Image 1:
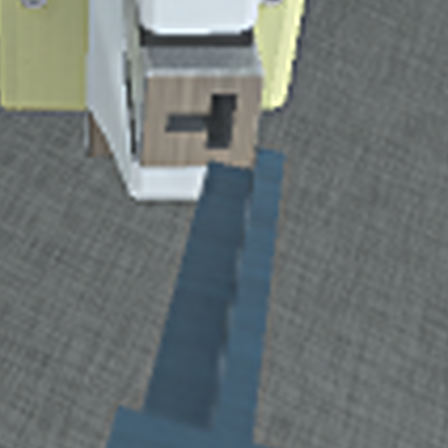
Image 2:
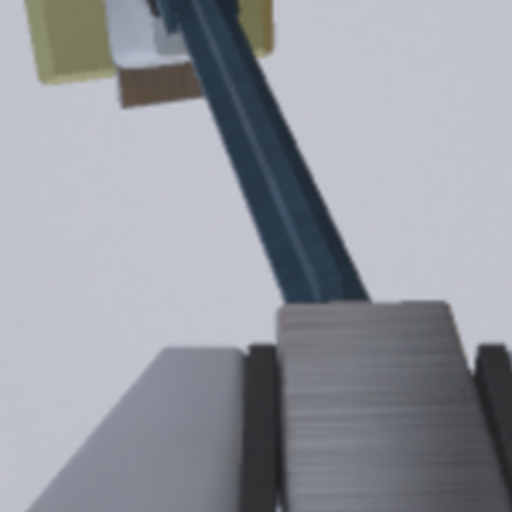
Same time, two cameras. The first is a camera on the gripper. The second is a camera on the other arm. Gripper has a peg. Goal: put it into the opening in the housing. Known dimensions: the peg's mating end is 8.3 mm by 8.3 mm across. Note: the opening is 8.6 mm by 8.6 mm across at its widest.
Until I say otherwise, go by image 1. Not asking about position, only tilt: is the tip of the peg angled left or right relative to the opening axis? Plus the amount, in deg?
9 deg right

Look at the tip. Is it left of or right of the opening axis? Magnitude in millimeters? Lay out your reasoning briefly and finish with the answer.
Tip at (240, 177), opening at (200, 122)
Gap along the axis ≈ 12.7 mm
Pushed straight in, it lands at (227, 114)
Its miss has a component of 28.7 px right
Scale that way ≈ 8.08 px/mm
Offset = 28.7 / 8.08 = 3.6 mm
Final answer: 3.6 mm right

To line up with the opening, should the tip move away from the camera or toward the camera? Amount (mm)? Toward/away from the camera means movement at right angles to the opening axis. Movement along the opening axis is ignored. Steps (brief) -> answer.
Image 1: tip at (240, 177), opening at (200, 122)
Image 2: tip at (332, 305), opening at (359, 366)
Let g be the gap along the axis, d the offset away from image 1's camera, and s the offset to the right in image 1
s ≈ 3.6 mm
In image 1 it looks 7.1 mm out along the axis: 0.59 g + 0.81 d - 0.02 s = 7.1
In image 2 it looks 6.4 mm out along the axis: 0.68 g - 0.29 d - 0.67 s = 6.4
Solving: g = 12.8 mm, d = -0.4 mm
Final answer: 0.4 mm away

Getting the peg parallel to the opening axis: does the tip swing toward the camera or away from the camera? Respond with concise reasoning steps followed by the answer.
If it were straight, the peg would be seen about 39° from end-on
It's seen about 22° from end-on
Its rear end leans 39 - 22 = 17° toward the camera, so its tip points away from the camera
Final answer: toward
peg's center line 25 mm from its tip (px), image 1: (221, 273)
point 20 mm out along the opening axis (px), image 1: (218, 225)
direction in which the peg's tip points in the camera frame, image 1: [0.24, -0.48, 0.84]
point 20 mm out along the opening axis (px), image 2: (339, 236)
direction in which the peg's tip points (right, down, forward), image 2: [0.29, 0.66, -0.69]
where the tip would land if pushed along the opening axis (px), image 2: (344, 394)
